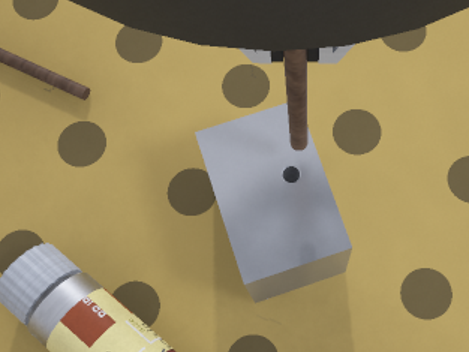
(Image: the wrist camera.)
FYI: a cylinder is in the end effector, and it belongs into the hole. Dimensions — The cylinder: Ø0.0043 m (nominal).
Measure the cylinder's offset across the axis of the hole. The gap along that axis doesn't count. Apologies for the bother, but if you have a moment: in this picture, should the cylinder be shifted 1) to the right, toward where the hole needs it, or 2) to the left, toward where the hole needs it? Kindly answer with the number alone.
2

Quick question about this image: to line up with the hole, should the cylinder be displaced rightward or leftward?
It should be displaced leftward.

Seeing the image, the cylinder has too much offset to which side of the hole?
The right

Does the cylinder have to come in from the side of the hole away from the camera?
Yes

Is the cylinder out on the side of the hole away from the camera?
Yes

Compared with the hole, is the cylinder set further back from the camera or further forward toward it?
Further back
